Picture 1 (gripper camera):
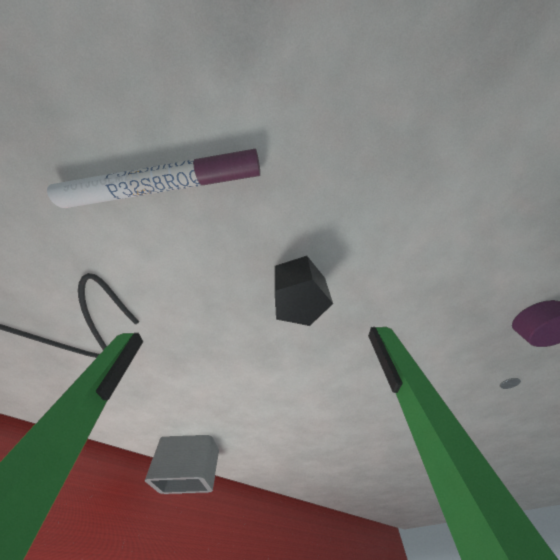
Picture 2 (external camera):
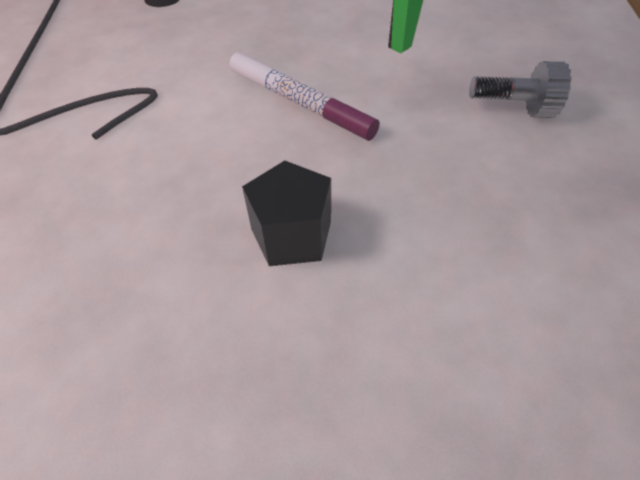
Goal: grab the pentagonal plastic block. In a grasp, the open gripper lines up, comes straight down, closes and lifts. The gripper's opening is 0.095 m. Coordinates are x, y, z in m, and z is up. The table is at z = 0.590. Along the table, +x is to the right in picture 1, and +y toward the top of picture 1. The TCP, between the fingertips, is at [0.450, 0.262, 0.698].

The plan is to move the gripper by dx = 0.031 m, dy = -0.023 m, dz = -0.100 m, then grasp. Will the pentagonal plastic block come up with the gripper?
No.

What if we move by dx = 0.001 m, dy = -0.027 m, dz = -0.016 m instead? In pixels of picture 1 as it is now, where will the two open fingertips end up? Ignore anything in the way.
[176, 347] and [350, 343]

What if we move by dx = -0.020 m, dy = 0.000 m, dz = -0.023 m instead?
[124, 300] and [314, 296]

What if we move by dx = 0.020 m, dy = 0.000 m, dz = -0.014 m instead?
[199, 312] and [401, 308]

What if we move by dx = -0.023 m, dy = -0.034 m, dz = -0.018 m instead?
[137, 352] and [305, 348]
